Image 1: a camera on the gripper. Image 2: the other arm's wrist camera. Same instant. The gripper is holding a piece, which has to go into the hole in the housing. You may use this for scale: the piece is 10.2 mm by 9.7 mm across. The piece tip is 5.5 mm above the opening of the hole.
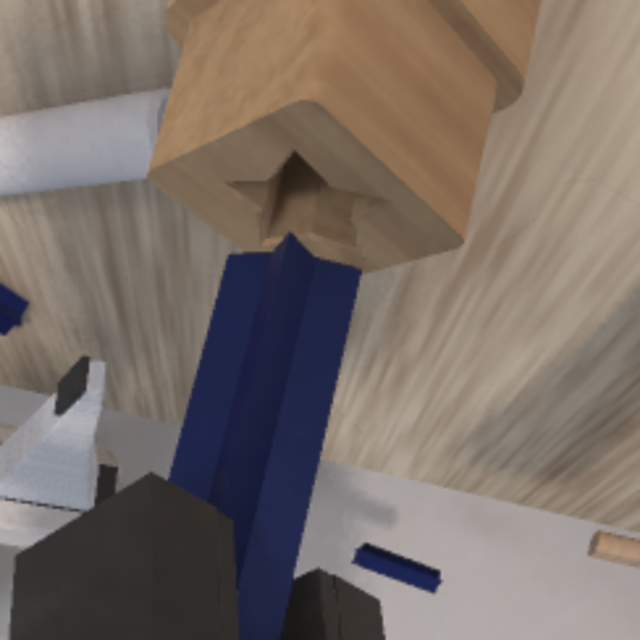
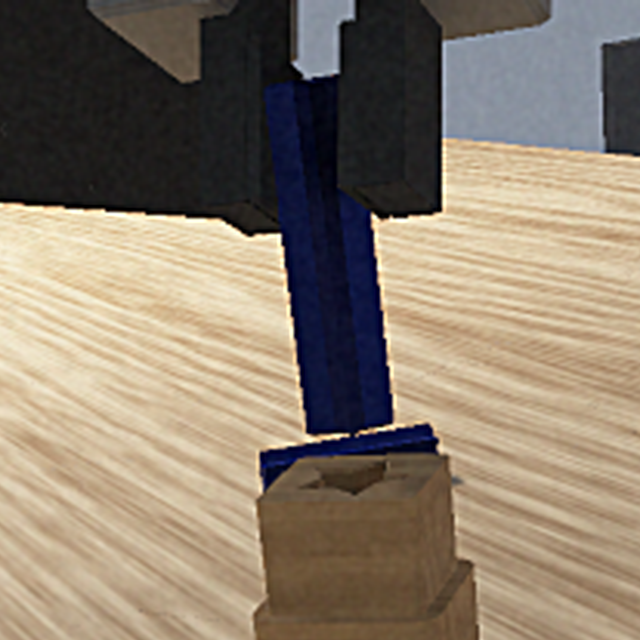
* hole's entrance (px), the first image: [303, 209]
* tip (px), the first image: [297, 269]
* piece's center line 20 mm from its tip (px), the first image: [237, 512]
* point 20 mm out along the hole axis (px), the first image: [244, 448]
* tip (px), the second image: [351, 429]
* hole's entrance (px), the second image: [353, 477]
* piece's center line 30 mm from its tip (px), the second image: [318, 159]
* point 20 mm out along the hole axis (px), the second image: [336, 305]
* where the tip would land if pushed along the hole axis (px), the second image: [355, 474]
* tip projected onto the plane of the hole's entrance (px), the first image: [312, 206]
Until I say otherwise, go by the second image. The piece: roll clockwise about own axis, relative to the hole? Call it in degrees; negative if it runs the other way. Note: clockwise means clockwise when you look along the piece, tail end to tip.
1
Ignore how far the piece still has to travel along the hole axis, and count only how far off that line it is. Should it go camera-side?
Yes.
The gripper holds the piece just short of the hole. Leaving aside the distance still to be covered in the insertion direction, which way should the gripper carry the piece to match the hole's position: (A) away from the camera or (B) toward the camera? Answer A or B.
B
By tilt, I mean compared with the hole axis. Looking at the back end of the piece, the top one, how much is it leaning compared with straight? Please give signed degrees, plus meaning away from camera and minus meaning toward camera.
+4°
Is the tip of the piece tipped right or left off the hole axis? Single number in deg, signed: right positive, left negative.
1
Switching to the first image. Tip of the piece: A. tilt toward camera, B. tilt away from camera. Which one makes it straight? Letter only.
A
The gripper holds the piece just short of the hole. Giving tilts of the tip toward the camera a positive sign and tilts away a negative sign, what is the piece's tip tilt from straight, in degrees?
-4°
